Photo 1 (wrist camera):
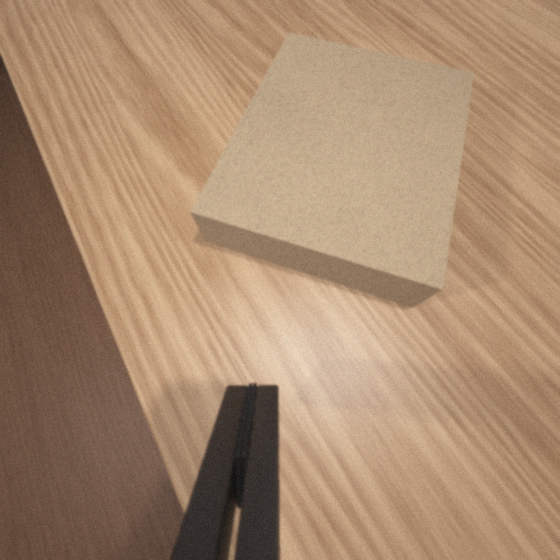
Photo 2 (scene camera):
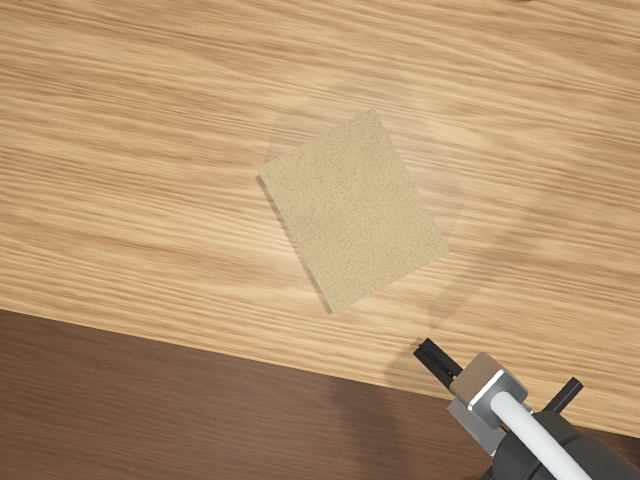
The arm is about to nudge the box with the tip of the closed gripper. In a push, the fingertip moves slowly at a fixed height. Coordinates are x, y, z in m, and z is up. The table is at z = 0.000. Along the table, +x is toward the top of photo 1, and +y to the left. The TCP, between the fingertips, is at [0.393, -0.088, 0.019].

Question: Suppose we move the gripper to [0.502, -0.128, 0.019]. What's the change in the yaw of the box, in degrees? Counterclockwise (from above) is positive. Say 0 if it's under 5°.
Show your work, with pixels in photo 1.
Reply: The push goes from [253, 401] to [334, 181].
In photo 1, it goes mostly up.
The center of mass is at [343, 154]. Projected to the push's height, it's at [345, 147].
The push's line passes through the center of mass.
Pushing up, through the center of mass, slides it with almost no turn.
Answer: 0

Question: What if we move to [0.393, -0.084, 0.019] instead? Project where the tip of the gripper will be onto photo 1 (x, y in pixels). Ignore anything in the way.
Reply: [243, 401]

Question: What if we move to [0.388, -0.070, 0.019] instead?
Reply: [206, 417]

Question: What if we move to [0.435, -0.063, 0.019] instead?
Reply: [201, 300]

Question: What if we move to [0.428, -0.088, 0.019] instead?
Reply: [256, 317]

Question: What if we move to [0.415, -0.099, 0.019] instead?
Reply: [282, 347]
